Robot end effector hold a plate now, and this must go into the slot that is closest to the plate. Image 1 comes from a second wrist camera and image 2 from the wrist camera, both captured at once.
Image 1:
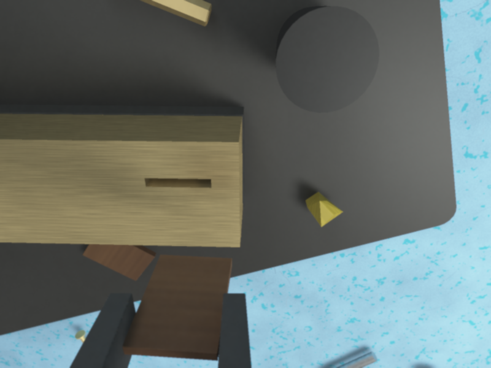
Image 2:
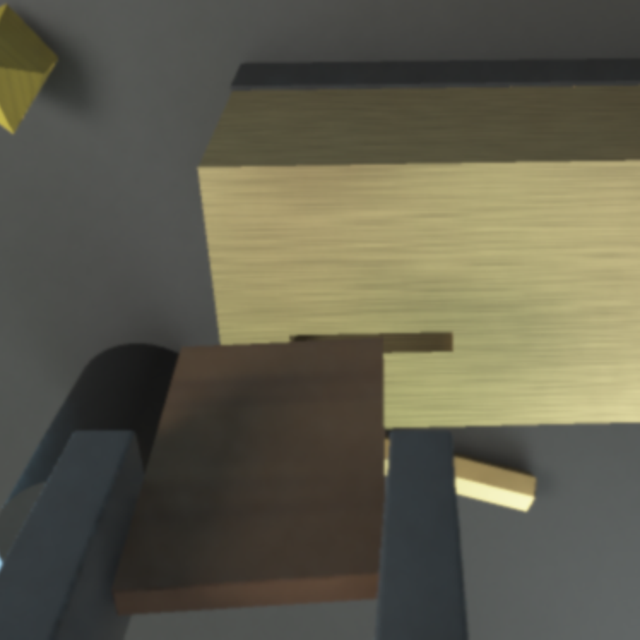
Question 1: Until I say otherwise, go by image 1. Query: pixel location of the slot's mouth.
[178, 183]
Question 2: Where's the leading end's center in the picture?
[196, 259]
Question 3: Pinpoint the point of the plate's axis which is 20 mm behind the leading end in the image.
[184, 302]
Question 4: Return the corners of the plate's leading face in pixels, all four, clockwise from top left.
[160, 254], [231, 257], [232, 265], [161, 261]
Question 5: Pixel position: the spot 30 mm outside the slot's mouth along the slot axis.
[160, 227]
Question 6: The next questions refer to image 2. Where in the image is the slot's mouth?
[371, 343]
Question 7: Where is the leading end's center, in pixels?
[284, 352]
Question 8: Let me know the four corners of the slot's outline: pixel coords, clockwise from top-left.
[289, 335], [453, 331], [453, 351], [290, 355]
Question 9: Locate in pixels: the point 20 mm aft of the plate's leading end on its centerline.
[269, 460]
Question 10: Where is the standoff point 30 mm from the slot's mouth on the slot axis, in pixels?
[362, 477]
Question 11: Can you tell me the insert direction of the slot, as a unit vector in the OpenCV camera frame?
[-0.03, -0.43, 0.90]
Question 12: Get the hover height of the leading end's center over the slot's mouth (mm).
25.4 mm
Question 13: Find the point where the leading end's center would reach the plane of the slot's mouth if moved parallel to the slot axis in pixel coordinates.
[304, 251]
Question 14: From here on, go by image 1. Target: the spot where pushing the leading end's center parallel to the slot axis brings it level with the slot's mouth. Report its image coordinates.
[205, 219]
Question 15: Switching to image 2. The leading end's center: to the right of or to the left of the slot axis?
left
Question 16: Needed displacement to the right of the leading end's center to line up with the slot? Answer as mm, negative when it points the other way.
13.0
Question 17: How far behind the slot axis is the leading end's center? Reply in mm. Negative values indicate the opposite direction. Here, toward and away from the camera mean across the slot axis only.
-16.9
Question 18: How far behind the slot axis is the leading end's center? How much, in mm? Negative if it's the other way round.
-16.9
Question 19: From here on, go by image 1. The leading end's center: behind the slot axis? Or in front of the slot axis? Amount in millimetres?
behind, 14.6 mm
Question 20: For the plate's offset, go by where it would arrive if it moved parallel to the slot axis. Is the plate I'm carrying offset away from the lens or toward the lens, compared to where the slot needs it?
It's offset away from the lens.
